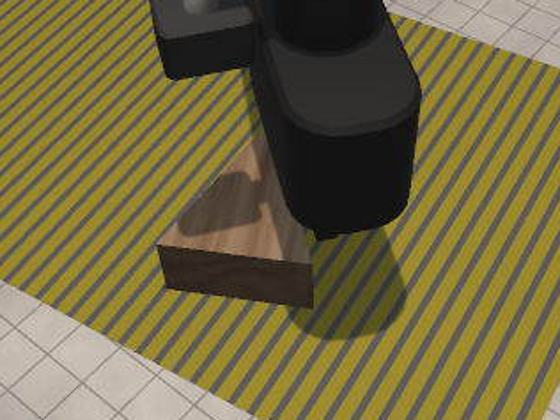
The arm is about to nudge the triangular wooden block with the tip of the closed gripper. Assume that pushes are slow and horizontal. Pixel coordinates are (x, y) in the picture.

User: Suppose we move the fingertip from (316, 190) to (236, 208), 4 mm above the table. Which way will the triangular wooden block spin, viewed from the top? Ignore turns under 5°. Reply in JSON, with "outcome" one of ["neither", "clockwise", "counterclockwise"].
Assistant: {"outcome": "counterclockwise"}

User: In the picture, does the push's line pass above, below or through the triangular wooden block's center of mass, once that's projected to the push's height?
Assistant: Above it

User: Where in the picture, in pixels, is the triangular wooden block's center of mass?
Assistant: (249, 229)

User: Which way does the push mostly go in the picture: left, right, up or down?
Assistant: left
